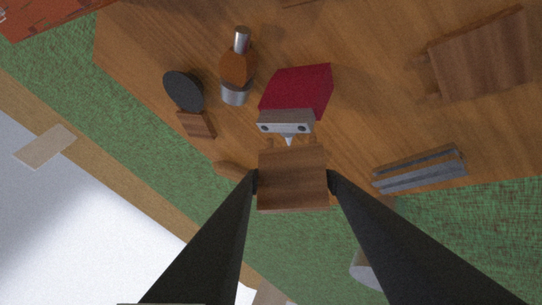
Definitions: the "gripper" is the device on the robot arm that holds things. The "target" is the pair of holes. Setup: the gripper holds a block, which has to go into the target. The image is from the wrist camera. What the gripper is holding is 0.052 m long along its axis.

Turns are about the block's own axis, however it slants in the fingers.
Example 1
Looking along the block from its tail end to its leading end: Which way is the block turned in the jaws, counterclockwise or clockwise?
Counterclockwise

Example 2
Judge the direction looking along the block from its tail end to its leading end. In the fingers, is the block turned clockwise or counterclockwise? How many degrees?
Counterclockwise, 15°

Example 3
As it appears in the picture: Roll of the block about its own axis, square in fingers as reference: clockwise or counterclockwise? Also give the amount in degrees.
Counterclockwise, 15°
